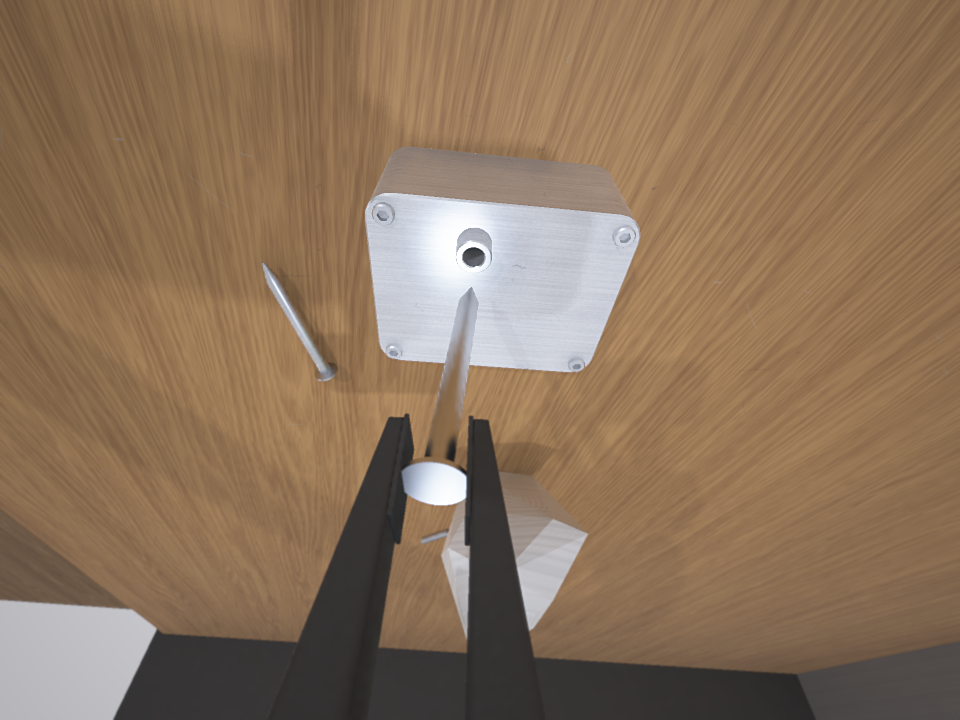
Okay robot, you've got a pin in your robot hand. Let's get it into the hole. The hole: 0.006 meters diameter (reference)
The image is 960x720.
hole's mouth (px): (473, 257)
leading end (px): (471, 288)
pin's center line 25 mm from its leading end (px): (461, 343)
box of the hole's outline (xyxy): [462, 248, 484, 267]
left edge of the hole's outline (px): (462, 257)
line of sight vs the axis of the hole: 31°
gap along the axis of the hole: 5 mm
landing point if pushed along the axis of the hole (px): (471, 277)
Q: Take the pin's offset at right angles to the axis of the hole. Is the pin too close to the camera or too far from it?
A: Too far
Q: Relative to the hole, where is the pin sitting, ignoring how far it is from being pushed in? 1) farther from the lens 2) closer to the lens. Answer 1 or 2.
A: 1
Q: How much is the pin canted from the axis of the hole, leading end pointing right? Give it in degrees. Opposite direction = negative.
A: 4
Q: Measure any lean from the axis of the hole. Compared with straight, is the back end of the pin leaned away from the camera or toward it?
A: Toward the camera
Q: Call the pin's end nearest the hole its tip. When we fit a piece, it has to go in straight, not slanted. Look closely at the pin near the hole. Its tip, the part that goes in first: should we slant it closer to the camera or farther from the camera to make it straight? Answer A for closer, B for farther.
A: A
